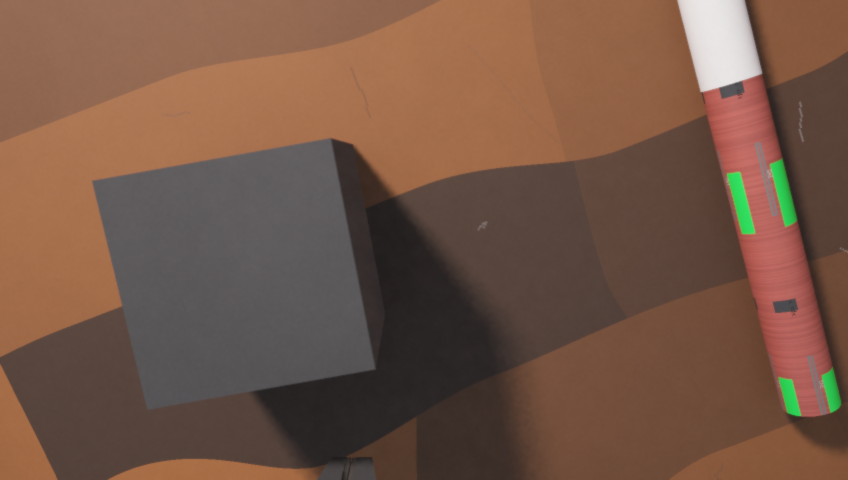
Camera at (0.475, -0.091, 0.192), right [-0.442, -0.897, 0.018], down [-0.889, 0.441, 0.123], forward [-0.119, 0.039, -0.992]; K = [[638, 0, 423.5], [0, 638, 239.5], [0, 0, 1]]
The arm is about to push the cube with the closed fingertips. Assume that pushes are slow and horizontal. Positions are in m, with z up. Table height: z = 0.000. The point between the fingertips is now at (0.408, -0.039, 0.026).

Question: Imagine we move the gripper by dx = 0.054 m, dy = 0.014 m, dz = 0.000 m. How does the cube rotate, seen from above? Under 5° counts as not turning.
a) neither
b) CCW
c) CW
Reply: c

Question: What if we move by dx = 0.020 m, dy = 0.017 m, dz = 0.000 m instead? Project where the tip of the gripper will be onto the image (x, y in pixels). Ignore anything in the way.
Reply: (260, 431)

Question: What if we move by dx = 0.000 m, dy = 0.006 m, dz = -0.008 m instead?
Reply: (337, 461)

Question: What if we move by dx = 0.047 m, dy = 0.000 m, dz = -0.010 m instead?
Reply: (278, 307)

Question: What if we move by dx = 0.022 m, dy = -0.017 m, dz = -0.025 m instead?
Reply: (375, 343)
